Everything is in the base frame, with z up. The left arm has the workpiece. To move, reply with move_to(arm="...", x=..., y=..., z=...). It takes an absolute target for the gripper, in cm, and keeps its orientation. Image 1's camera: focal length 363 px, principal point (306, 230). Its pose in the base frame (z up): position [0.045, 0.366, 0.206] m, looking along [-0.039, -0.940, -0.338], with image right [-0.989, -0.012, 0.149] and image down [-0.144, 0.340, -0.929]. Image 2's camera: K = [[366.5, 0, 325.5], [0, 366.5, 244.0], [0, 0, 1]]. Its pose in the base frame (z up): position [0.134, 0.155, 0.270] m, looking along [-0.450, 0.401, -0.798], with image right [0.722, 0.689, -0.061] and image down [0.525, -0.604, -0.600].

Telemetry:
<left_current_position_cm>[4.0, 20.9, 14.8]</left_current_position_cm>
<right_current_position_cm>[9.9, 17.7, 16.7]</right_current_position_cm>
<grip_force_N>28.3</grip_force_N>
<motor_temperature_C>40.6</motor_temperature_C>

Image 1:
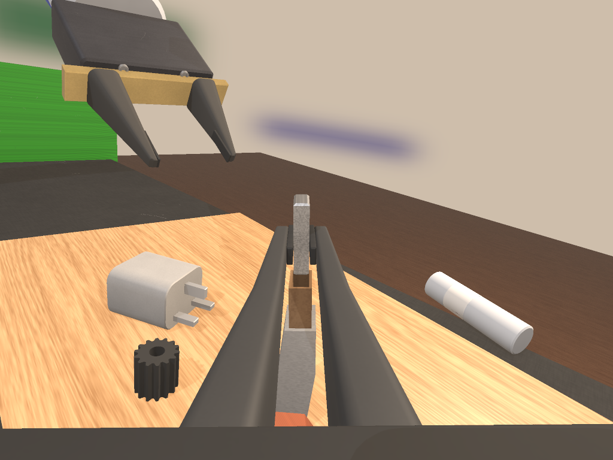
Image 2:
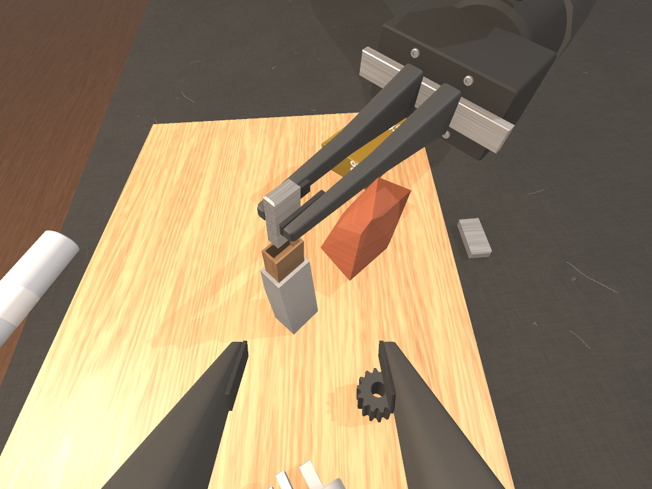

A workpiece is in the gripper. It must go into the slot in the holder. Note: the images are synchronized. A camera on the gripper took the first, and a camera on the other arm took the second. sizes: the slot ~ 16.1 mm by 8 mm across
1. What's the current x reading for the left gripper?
4.0 cm

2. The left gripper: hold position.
move_to(arm="left", x=4.0, y=20.9, z=14.8)
